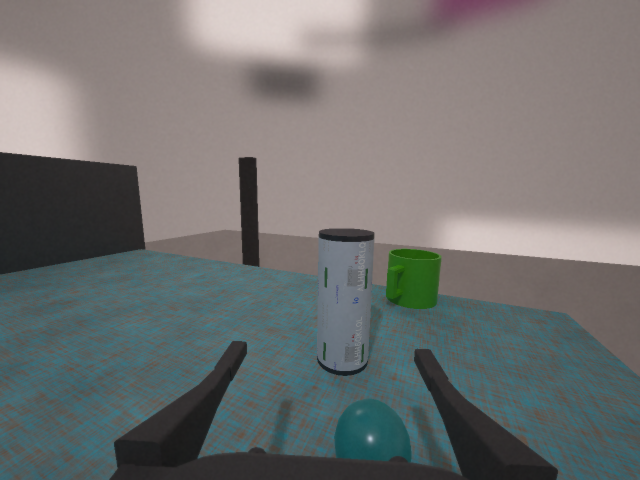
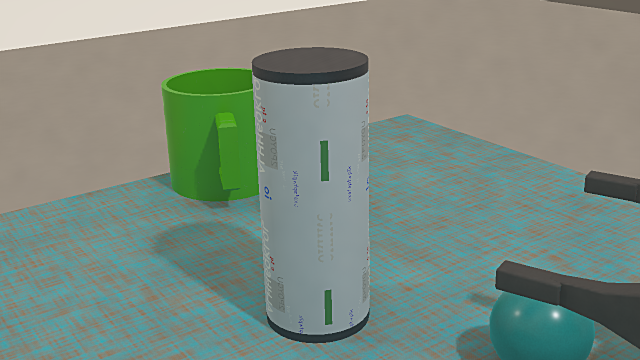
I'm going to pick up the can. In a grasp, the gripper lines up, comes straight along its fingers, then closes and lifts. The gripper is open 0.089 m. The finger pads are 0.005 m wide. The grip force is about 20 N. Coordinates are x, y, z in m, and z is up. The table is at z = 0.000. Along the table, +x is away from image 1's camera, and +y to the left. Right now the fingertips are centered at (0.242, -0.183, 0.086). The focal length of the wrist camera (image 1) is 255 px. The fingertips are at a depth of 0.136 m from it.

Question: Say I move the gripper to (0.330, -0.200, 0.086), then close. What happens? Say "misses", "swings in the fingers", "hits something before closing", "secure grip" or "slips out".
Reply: misses
